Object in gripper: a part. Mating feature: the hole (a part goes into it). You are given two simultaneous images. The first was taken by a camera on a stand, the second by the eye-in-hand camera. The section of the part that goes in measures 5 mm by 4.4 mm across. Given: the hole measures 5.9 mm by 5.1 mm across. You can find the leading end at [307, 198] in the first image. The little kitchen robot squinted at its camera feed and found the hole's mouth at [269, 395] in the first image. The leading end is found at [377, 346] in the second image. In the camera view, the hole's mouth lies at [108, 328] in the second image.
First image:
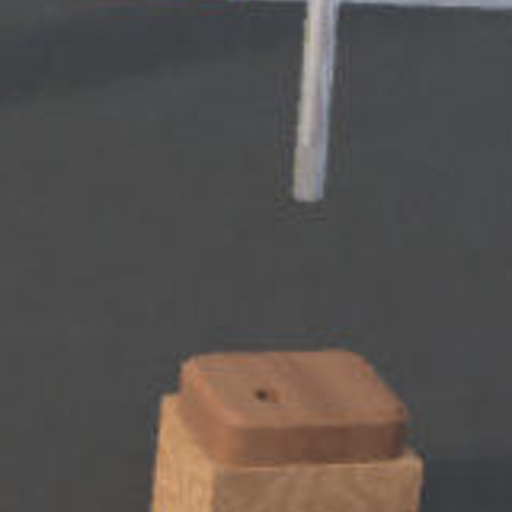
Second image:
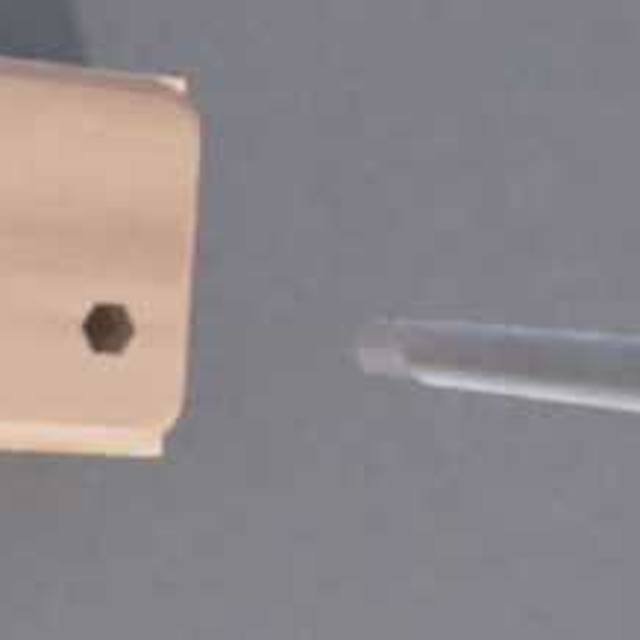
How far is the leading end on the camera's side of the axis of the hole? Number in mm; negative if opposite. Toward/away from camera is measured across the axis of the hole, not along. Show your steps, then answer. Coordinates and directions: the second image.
The second image: leading end at [377, 346], hole at [108, 328]
The first image: leading end at [307, 198], hole at [269, 395]
Let g be the gap along the axis, d the offset away from the second image's camera, and s the offset downward in the second image
s ≈ 0.6 mm
In the second image it looks 22.5 mm out along the axis: 0.36 g + 0.93 d = 22.5
In the first image it looks 34.0 mm out along the axis: 0.91 g - 0.38 d - 0.16 s = 34.0
Solving: g = 41.0 mm, d = 8.3 mm
Final answer: -8.3
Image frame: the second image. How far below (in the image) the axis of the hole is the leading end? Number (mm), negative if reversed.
+0.6
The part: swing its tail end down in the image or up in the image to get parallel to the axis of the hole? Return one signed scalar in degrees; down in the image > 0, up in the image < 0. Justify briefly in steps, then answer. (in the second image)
Leading end at [377, 346]
30 mm back along its center line: [561, 365]
If it were straight, that would be at [568, 354]
The difference has a component of 11.0 px down in the image
At about 13.64 px/mm, that's 11.0 / 13.64 = 0.8 mm
Its tail end leans asin(0.8 / 30) = 2° that way, so its leading end points up in the image
Final answer: -2
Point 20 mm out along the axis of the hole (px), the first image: [281, 292]
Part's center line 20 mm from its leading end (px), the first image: [316, 85]
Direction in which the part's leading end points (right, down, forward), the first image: [-0.03, 0.95, 0.30]
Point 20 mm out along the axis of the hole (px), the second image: [189, 331]
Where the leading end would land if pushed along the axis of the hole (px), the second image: [186, 337]
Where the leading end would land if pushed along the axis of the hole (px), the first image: [282, 415]
